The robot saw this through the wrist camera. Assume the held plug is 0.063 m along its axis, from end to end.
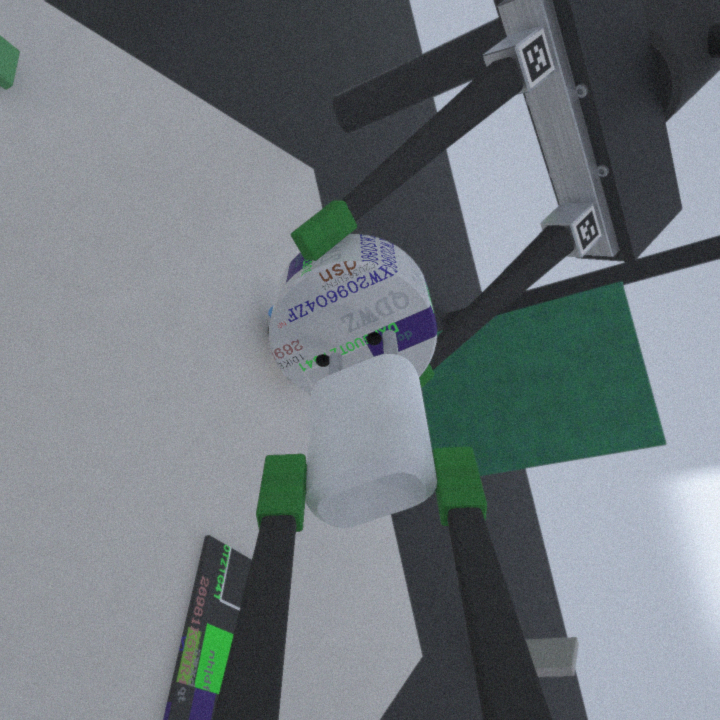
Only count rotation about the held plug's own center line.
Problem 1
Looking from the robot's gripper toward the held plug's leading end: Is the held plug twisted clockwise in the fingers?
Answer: no
